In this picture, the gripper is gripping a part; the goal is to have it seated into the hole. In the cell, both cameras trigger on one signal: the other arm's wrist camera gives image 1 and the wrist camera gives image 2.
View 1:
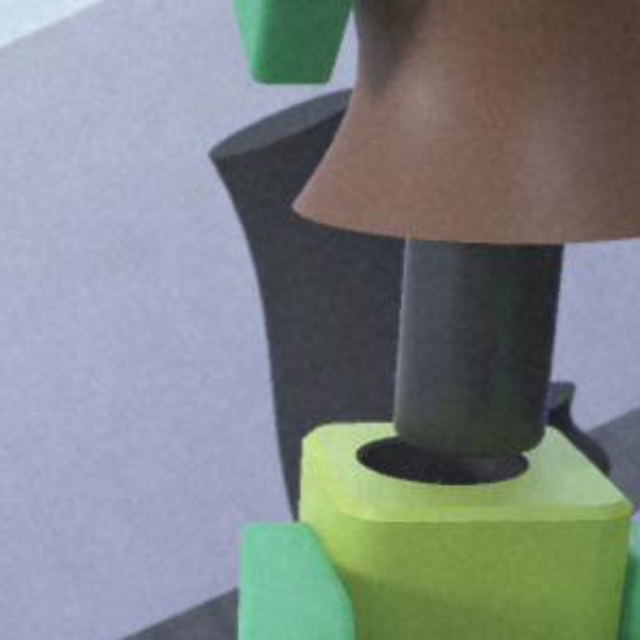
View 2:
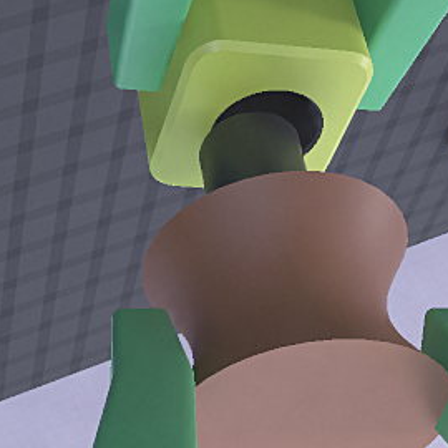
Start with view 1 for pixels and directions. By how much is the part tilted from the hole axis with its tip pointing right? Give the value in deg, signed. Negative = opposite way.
0

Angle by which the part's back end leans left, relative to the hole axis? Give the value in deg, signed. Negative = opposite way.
0

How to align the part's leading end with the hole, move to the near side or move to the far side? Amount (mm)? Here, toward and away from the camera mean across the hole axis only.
Near side, 1.8 mm

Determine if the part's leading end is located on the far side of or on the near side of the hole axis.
Far side

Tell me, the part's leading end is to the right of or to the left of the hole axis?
Right

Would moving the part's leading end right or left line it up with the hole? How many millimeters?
Left, 2.3 mm
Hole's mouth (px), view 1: (441, 458)
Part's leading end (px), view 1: (467, 436)
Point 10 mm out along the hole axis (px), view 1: (449, 358)
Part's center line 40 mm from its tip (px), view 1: (504, 7)
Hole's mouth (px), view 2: (266, 132)
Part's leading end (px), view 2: (248, 146)
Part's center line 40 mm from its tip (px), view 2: (296, 370)
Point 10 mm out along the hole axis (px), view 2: (277, 182)
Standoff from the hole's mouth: 1.9 mm
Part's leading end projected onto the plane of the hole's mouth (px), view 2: (246, 137)
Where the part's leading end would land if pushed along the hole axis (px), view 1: (466, 454)

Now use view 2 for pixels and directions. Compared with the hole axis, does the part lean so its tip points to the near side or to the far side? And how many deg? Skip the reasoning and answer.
0 degrees
